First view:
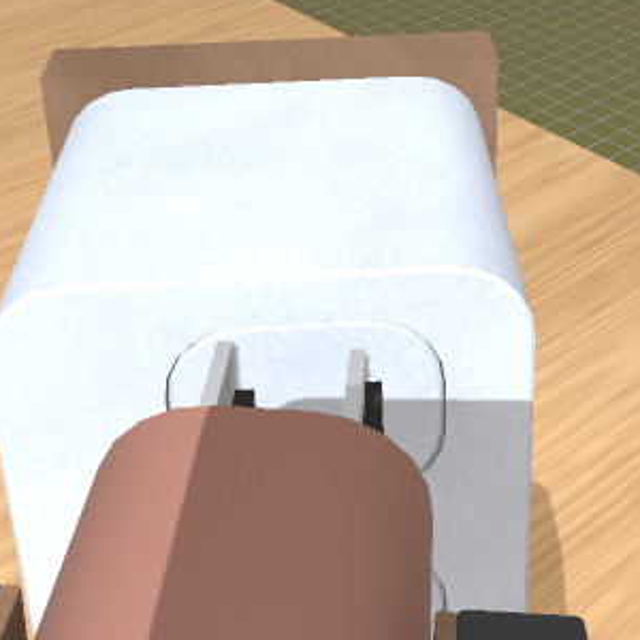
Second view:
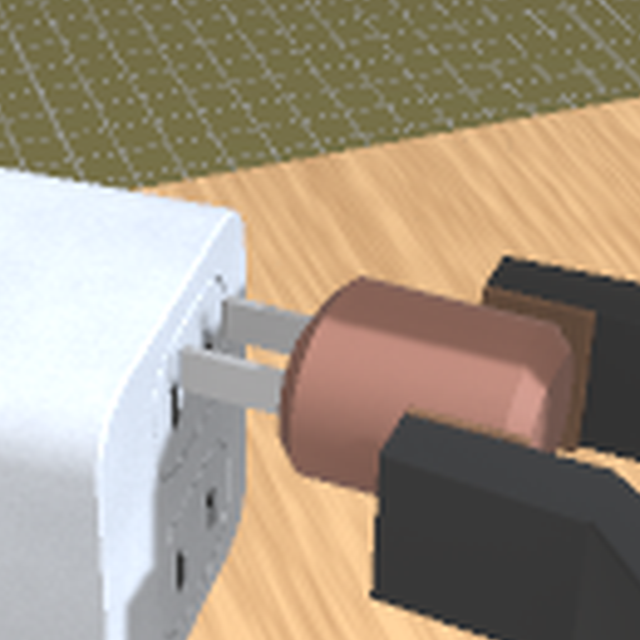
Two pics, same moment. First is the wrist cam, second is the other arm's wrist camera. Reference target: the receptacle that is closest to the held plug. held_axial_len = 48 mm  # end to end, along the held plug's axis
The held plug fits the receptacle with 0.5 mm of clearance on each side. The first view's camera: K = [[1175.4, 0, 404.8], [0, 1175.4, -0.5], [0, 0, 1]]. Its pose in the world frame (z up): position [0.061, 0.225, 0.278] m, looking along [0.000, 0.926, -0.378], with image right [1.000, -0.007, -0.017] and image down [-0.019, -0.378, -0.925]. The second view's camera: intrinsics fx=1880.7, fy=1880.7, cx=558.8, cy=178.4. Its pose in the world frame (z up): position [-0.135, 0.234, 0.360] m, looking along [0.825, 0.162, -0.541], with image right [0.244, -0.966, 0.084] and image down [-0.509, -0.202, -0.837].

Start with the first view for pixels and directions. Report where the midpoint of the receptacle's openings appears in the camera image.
(307, 414)

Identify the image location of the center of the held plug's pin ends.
(292, 369)

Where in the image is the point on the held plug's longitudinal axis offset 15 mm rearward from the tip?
(269, 487)

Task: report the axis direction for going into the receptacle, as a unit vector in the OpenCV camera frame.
[-0.07, -0.38, 0.92]

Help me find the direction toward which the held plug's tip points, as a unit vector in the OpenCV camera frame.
[0.04, -0.38, 0.93]

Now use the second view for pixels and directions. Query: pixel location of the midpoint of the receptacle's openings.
(191, 376)

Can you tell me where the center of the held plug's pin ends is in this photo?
(202, 340)

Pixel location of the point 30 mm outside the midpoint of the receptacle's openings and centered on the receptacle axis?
(405, 417)

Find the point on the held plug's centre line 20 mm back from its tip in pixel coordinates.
(342, 377)

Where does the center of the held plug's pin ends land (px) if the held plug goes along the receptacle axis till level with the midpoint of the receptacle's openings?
(187, 337)

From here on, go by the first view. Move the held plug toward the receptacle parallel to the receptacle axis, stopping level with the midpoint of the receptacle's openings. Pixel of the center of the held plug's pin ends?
(292, 354)

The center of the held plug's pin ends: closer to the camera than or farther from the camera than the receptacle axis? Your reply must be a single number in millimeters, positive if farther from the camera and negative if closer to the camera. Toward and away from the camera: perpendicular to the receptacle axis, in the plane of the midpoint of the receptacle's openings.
-7

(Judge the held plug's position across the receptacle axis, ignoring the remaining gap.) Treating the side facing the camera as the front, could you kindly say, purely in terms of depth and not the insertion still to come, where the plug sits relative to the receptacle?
In front of it

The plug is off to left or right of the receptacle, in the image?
Left

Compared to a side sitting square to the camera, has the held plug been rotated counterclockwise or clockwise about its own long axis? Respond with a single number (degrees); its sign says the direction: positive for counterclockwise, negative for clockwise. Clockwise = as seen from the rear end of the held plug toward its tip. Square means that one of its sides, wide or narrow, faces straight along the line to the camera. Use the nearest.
9

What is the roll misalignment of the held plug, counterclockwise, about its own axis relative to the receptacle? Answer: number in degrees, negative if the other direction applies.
-3

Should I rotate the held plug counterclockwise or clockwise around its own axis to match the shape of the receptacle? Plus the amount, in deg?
3° counterclockwise

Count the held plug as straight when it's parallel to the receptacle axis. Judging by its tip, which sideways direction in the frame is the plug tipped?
Right

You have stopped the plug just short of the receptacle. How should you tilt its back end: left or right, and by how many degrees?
Right, 6°

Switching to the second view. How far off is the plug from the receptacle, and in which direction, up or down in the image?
5 mm up

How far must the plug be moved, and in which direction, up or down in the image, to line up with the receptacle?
5 mm down
